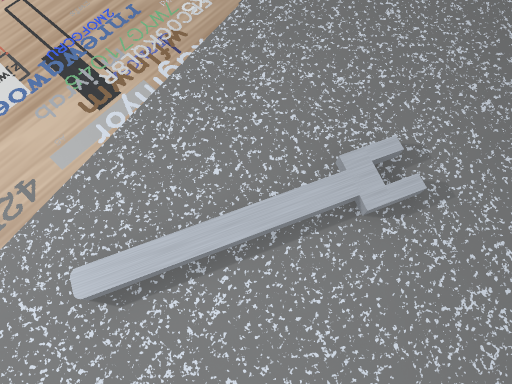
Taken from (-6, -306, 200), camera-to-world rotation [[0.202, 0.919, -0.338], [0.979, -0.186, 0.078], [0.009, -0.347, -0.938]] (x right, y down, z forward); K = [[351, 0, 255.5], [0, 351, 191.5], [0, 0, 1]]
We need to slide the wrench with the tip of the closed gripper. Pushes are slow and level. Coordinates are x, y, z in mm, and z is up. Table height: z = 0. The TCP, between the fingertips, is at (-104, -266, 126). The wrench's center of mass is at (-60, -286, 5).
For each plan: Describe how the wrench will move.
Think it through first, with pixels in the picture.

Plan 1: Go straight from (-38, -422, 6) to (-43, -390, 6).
Center of mass: (268, 215)
Path: (24, 305) to (86, 282)
The line of the push goes through the center of mass.
That leaves almost no lever to turn it.
Answer: It slides along with almost no turn.
